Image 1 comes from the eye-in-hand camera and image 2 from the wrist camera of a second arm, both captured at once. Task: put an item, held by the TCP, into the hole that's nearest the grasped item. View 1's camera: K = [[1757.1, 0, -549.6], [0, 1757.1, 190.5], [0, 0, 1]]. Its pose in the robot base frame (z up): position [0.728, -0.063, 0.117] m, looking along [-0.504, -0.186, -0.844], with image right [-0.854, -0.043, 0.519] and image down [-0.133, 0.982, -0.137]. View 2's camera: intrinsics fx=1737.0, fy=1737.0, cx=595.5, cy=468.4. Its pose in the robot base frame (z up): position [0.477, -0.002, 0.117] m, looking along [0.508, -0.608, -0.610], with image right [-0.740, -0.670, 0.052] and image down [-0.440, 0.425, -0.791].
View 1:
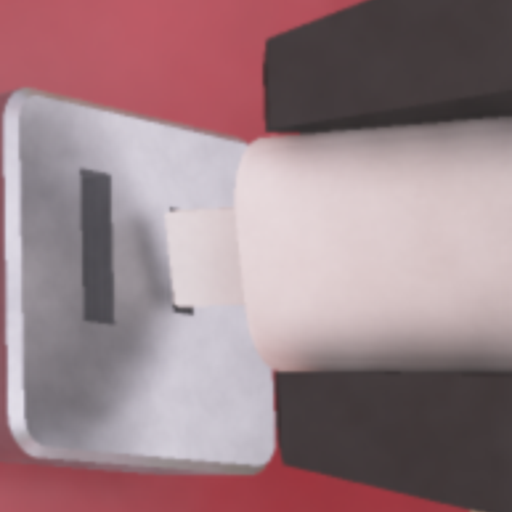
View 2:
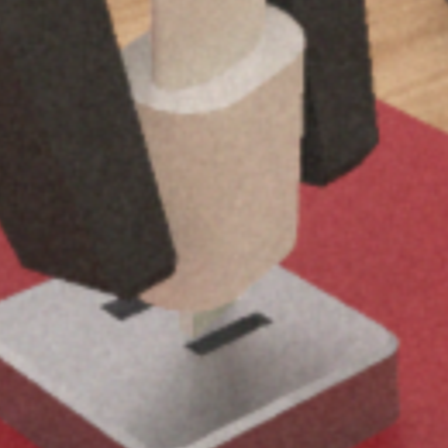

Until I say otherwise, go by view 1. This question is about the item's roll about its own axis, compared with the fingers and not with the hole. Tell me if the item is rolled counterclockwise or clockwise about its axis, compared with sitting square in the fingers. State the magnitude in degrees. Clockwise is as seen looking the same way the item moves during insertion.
9° counterclockwise
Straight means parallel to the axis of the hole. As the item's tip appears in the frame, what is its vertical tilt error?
Tip tilted up
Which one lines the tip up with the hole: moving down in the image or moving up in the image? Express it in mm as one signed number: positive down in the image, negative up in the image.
0
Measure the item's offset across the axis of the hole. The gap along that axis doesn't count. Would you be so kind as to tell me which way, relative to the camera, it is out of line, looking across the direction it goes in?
Toward the camera
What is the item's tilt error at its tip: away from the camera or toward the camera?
The tip is off by 10° toward the camera.
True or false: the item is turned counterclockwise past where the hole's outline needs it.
True
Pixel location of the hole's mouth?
(181, 261)
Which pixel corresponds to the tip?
(173, 258)
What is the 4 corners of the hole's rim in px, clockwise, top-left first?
(169, 207), (190, 211), (193, 315), (173, 312)
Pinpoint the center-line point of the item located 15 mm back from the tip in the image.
(358, 251)
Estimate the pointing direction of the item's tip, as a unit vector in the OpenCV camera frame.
[-0.66, 0.07, 0.75]
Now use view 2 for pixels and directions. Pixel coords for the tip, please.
(211, 314)
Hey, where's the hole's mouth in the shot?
(229, 333)
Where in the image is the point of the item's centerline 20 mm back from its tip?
(210, 151)
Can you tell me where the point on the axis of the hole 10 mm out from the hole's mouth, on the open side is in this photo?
(221, 245)
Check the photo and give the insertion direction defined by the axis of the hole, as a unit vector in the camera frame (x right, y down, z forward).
[-0.05, 0.79, 0.61]
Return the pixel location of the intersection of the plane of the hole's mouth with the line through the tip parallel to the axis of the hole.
(212, 323)
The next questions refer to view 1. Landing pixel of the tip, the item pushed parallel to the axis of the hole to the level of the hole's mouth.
(162, 259)
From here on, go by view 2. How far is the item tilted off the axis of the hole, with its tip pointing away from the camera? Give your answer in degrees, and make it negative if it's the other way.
+10
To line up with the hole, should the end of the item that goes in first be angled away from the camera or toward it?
toward
